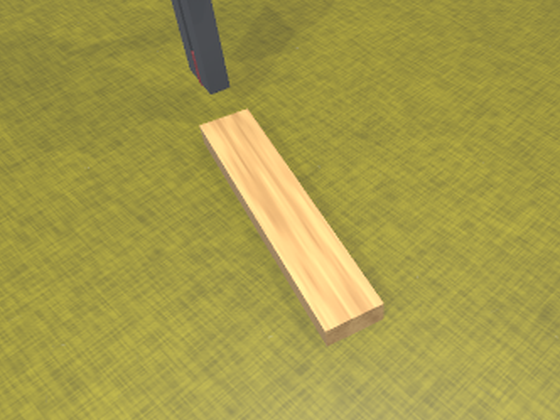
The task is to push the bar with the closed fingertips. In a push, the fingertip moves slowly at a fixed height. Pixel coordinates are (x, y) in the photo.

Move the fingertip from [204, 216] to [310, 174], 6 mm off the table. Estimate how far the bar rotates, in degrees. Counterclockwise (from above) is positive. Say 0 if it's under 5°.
-32

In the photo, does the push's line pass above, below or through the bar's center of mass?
Above it

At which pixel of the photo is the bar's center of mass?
[282, 212]
